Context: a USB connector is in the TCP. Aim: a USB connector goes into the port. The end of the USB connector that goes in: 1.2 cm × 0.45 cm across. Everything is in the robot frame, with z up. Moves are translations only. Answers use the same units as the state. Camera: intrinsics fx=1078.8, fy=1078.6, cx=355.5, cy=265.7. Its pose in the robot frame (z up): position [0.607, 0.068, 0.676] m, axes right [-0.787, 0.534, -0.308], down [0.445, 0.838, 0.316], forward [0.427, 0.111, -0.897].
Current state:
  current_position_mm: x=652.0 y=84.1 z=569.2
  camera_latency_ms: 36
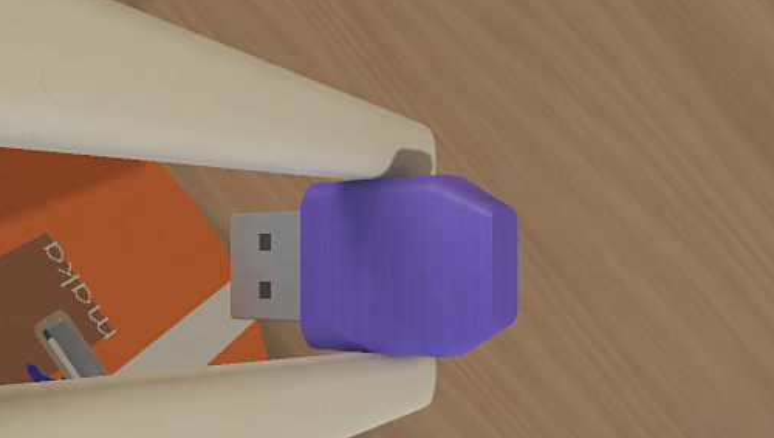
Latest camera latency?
36 ms
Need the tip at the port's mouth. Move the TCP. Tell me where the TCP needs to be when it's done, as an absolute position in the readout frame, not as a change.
x=679.9 y=84.2 z=569.2
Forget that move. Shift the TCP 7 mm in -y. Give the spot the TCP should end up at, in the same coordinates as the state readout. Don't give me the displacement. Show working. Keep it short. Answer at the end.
Now at x=652.0 y=84.1 z=569.2
Move by x=0.0 y=-7.0 z=0.0
x: 652.0 + 0.0 = 652.0
y: 84.1 - 7.0 = 77.1
z: 569.2 + 0.0 = 569.2
Answer: x=652.0 y=77.1 z=569.2
